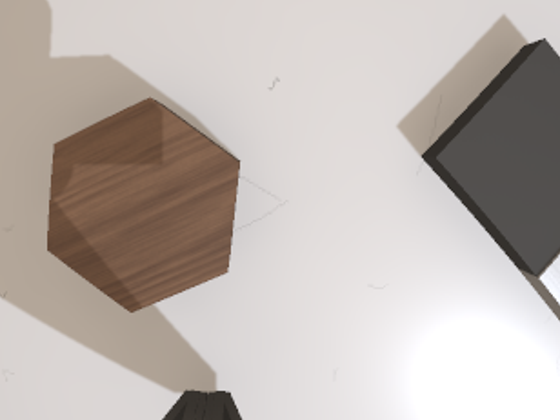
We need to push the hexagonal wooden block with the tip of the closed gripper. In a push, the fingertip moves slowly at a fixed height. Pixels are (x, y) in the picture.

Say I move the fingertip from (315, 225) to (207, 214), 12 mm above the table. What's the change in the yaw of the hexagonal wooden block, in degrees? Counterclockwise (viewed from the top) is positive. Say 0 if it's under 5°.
0
